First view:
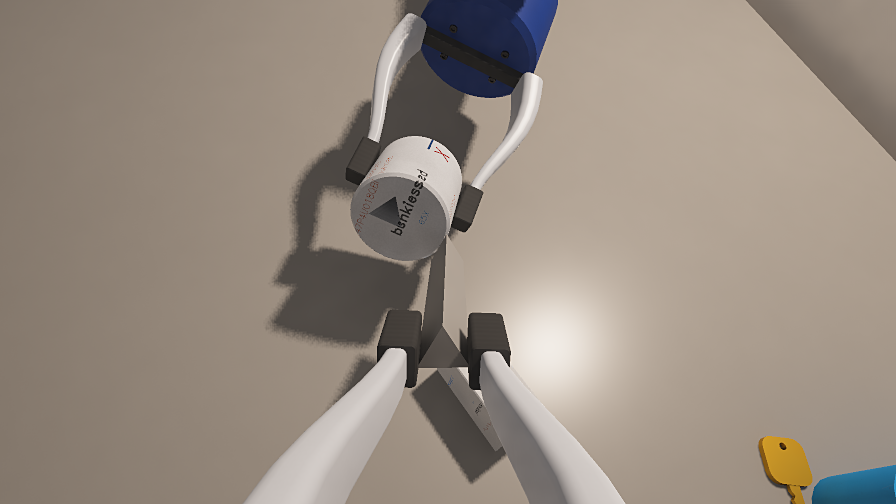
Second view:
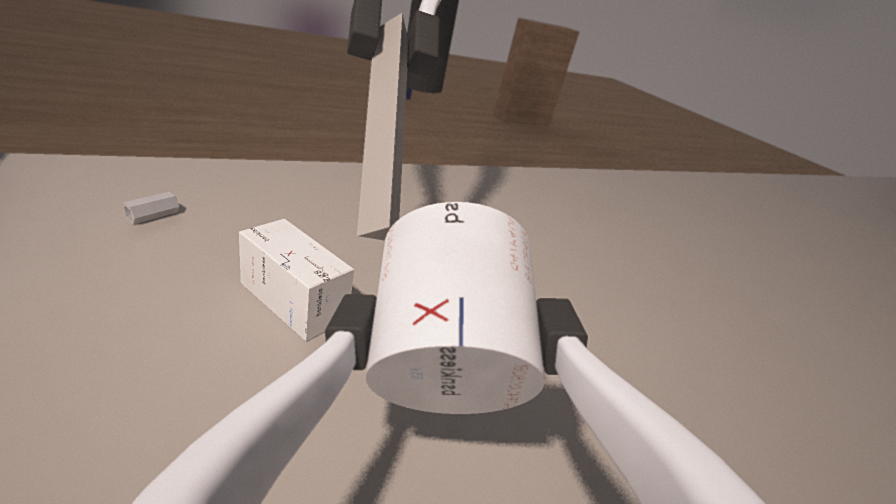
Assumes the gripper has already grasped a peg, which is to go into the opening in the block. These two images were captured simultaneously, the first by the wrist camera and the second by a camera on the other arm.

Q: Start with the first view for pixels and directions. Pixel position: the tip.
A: (447, 252)
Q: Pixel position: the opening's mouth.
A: (388, 212)
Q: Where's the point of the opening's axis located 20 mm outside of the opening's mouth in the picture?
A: (377, 235)
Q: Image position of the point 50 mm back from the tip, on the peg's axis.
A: (445, 293)
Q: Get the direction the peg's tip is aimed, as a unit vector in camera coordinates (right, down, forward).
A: [0.01, -0.31, 0.95]
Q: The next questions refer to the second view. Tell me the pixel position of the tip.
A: (381, 235)
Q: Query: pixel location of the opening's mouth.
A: (474, 246)
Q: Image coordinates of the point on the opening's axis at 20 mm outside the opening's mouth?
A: (474, 203)
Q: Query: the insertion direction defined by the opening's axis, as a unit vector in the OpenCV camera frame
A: [-0.03, 0.79, -0.61]
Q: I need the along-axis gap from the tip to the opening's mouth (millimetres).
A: 6.1 mm
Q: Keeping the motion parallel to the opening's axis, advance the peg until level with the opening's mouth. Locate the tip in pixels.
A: (379, 249)
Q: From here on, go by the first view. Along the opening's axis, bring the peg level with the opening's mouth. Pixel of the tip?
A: (448, 244)
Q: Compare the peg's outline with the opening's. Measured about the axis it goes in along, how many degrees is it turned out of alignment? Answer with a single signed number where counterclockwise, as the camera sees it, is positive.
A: +25 degrees
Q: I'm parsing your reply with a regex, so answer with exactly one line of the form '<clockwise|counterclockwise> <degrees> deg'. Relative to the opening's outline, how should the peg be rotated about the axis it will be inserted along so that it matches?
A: clockwise 25 deg
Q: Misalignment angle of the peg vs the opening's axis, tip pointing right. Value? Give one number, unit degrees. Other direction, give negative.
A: -2
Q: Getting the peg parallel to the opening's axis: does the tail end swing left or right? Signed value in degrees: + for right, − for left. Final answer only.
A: -2
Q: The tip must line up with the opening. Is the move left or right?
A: Left
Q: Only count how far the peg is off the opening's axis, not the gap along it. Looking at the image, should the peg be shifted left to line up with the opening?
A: Yes
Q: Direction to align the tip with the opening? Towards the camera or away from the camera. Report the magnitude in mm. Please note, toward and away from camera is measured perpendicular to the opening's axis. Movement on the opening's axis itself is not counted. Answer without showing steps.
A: Towards, 4.7 mm
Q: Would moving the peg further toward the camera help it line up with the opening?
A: Yes
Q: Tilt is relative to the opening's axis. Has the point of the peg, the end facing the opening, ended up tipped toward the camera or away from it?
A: Away from it
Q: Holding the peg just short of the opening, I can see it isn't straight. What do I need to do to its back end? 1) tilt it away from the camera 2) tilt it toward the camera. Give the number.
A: 1
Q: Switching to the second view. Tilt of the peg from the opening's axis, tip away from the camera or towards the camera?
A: Away
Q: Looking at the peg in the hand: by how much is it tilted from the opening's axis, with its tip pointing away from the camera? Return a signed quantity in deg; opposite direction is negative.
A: 18
